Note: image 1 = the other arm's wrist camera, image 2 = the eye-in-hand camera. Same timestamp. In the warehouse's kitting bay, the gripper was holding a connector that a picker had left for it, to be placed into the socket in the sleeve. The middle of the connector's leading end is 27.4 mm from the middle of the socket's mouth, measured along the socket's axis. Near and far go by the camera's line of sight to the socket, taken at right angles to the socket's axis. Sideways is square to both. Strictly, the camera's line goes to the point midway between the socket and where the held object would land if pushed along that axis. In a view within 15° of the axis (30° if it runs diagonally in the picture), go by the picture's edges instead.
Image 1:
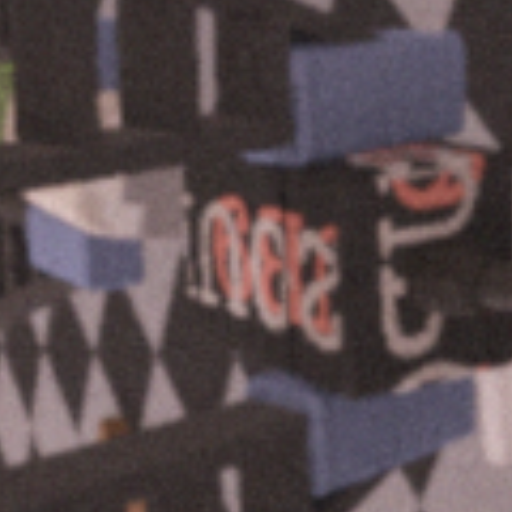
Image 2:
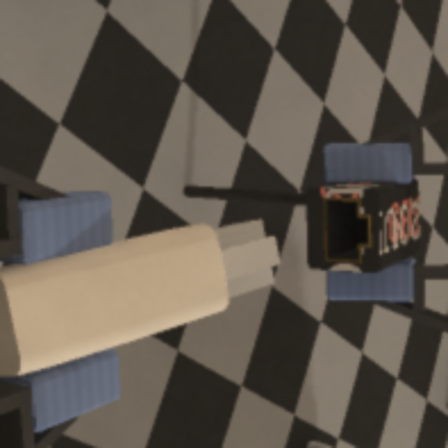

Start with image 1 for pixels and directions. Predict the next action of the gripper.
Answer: Swing the connector's back end 10.2° nearer to the camera, pivoting on its leading end. Twist it 10.8° clockwise, as seen from its back end. Move the connector 1.1 mm toward the bottom of the picture and 4.6 mm nearer to the camera. Then slide it straight in.
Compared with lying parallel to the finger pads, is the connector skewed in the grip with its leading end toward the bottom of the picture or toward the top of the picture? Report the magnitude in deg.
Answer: 2.5° up
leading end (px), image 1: (175, 185)
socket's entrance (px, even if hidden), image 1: (272, 227)
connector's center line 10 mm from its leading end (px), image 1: (148, 175)
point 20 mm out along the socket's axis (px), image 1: (167, 195)
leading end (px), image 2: (255, 252)
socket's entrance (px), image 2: (342, 230)
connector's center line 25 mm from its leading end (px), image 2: (155, 281)
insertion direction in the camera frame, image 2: [0.57, -0.03, 0.82]
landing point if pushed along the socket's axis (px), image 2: (322, 232)
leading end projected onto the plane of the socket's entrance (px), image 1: (318, 226)
